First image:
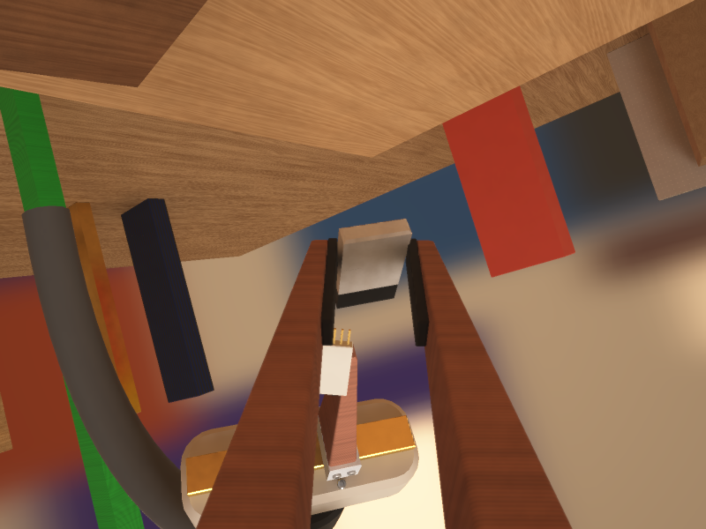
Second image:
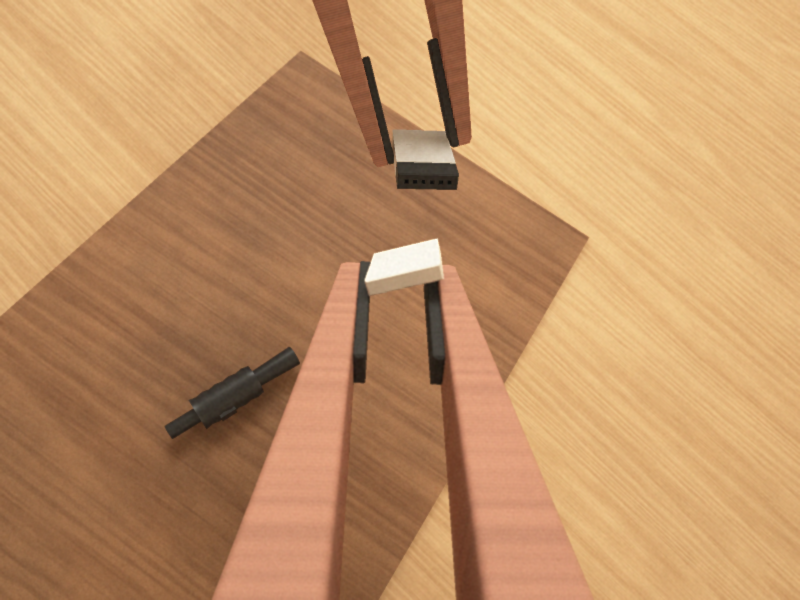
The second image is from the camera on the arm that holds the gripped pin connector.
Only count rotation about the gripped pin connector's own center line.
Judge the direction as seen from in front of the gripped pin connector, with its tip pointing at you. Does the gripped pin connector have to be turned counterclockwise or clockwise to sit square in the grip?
counterclockwise

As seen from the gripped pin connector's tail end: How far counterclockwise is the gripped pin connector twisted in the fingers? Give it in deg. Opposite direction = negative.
+16

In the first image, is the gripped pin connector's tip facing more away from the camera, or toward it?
toward
